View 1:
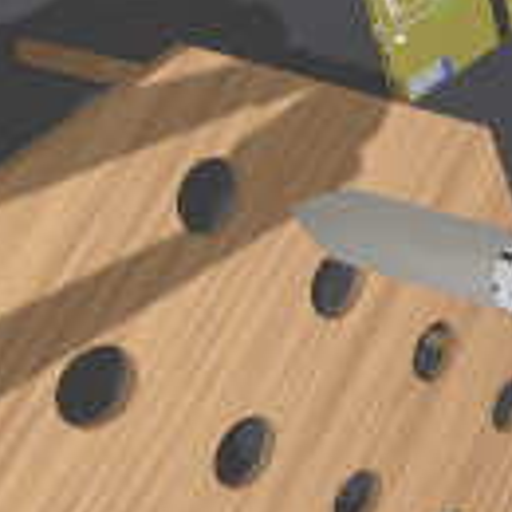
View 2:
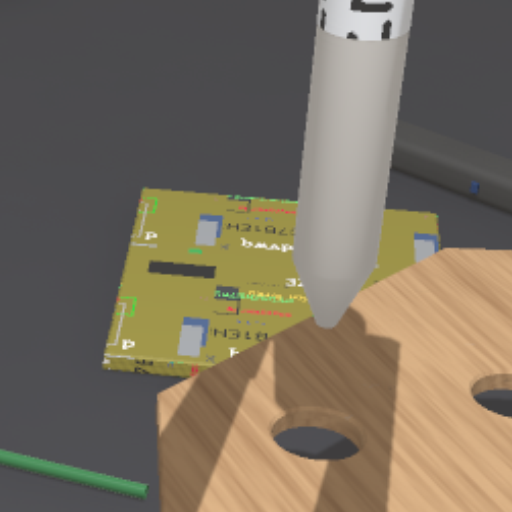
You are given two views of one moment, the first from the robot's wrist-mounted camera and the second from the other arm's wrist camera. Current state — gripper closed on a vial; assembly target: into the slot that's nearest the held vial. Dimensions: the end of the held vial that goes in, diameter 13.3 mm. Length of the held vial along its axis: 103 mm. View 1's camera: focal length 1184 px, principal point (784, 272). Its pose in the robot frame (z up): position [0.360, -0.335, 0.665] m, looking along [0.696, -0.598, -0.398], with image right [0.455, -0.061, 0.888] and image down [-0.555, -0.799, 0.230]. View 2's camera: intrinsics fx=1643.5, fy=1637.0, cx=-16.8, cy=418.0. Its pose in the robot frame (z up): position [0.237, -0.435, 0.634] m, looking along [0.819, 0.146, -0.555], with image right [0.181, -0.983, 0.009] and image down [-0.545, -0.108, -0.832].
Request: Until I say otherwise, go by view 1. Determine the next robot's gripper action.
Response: Move the vial 2 mm toward the bottom of the picture. Then slide it straight in.
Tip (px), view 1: (299, 211)
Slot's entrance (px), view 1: (215, 198)
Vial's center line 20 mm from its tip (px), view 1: (380, 234)
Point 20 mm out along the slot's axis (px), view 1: (292, 220)
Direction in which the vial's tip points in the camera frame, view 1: [-0.88, -0.22, 0.42]
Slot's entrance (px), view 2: (317, 432)
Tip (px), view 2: (326, 322)
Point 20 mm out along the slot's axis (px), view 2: (332, 331)
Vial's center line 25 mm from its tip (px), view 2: (343, 185)
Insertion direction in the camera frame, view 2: [-0.01, 0.83, 0.56]
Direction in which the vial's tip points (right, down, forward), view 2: [0.01, 0.82, 0.57]
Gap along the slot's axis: 20 mm
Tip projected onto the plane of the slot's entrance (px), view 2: (311, 426)
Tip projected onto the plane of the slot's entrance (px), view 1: (220, 188)

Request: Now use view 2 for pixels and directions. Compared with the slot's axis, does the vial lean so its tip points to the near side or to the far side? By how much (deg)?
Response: 0.9° to the far side
